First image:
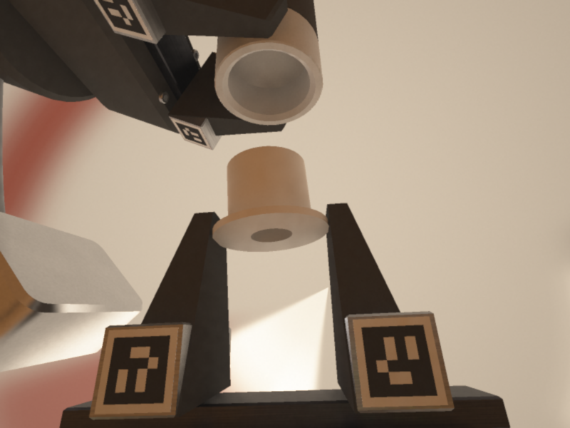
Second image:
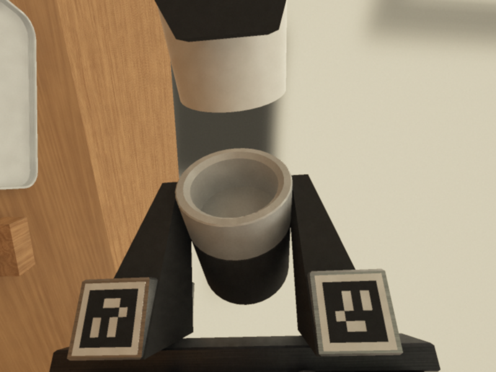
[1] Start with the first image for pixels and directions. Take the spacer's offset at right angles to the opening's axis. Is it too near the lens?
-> No
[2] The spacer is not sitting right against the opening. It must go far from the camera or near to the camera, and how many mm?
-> Near to the camera, by 3.7 mm.
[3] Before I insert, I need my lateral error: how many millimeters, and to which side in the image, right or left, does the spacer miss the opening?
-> 1.6 mm, left
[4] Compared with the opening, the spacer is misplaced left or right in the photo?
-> Left
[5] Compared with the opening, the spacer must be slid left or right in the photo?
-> Right
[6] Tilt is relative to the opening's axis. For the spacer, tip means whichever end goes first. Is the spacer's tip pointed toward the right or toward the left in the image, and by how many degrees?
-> Toward the left, 3.3°
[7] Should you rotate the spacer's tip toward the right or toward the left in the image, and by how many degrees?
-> Toward the right, 3.3°
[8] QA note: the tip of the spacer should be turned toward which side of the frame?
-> Right
